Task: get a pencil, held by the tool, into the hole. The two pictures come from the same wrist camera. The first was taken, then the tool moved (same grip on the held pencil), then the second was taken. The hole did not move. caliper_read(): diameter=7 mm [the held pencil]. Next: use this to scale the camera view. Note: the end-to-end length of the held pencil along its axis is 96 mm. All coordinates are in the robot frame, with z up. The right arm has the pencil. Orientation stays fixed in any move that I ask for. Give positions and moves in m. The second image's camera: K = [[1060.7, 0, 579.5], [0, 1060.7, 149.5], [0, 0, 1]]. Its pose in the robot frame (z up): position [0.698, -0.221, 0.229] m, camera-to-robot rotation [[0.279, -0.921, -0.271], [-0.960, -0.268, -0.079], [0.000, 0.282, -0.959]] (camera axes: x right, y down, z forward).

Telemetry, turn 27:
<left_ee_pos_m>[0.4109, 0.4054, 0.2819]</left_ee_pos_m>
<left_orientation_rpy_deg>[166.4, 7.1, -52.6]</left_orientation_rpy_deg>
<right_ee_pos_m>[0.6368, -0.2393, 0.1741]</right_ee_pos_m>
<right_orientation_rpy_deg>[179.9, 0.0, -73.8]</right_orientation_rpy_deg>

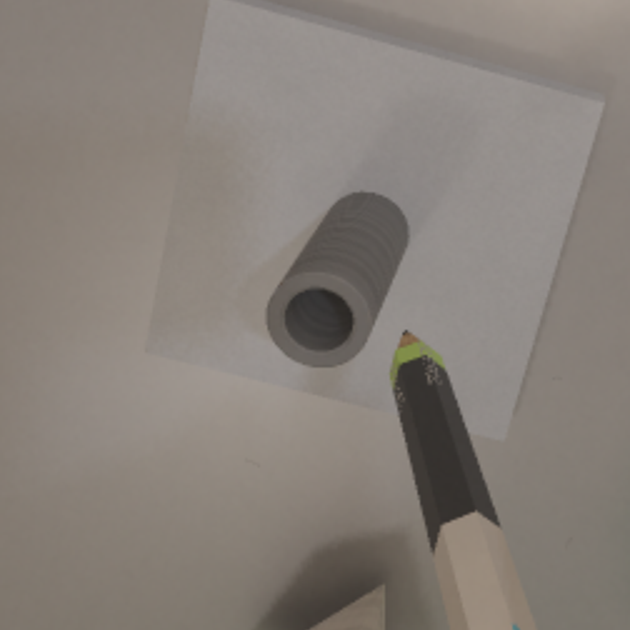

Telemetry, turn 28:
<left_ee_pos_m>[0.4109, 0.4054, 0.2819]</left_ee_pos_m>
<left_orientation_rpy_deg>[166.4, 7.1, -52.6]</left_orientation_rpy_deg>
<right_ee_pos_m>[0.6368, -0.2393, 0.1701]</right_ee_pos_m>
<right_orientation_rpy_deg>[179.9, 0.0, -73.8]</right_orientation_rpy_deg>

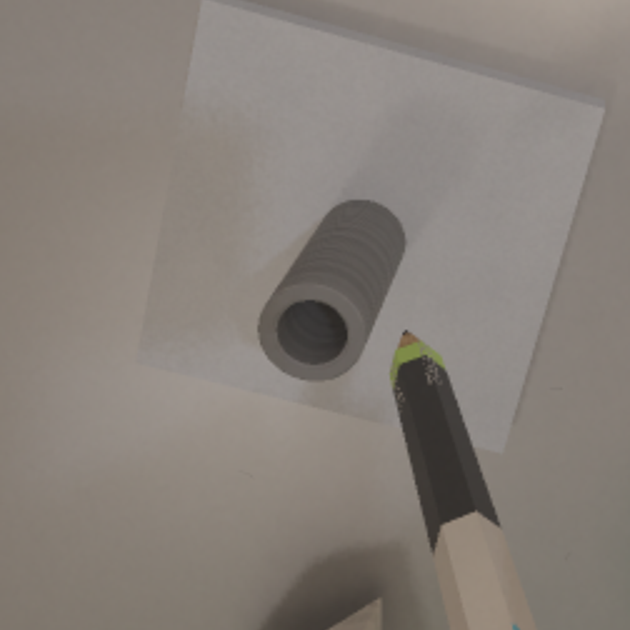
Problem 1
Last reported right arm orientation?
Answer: [179.9, 0.0, -73.8]

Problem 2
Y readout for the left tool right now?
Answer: 0.4054

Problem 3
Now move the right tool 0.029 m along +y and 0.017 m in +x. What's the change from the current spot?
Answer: [0.0170, 0.0290, 0.0000]

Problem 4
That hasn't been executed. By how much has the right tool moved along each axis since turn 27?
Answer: [0.0000, 0.0000, -0.0040]

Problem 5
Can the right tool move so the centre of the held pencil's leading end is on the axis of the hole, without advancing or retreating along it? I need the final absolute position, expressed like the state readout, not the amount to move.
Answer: [0.6328, -0.2268, 0.1701]
